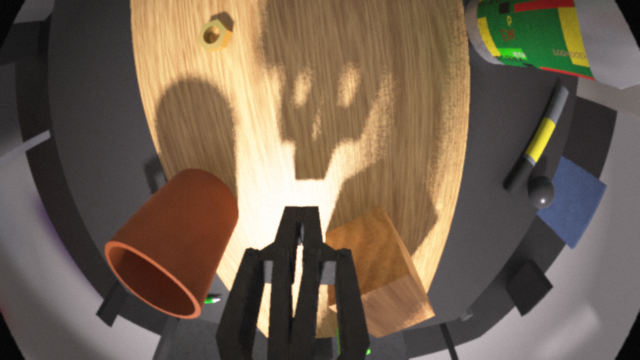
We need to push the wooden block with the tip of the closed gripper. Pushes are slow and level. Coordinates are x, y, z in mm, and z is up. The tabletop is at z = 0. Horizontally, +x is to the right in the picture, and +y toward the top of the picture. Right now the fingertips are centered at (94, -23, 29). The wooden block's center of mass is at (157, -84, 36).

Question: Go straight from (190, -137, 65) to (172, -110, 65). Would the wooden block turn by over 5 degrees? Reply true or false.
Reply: false
